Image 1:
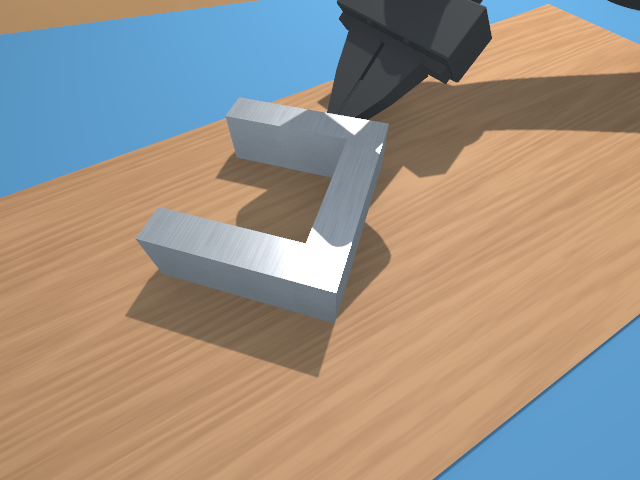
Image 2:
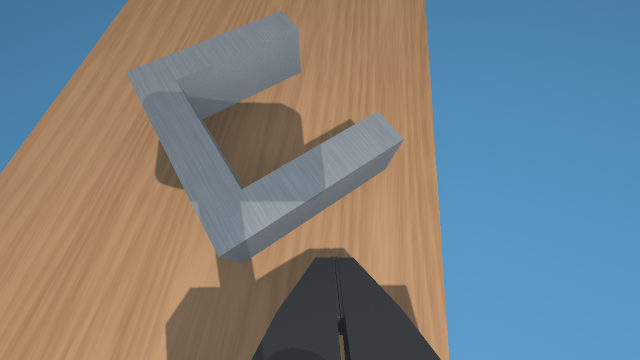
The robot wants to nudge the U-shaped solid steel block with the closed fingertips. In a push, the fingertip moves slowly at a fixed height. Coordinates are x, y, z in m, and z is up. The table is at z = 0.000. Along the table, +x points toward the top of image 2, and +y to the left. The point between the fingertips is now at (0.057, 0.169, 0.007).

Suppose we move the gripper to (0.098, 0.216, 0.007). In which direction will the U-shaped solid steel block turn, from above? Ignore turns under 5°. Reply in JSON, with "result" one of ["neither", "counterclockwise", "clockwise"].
{"result": "clockwise"}

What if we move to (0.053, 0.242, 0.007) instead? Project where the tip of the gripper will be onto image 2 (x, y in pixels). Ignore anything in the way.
(185, 272)
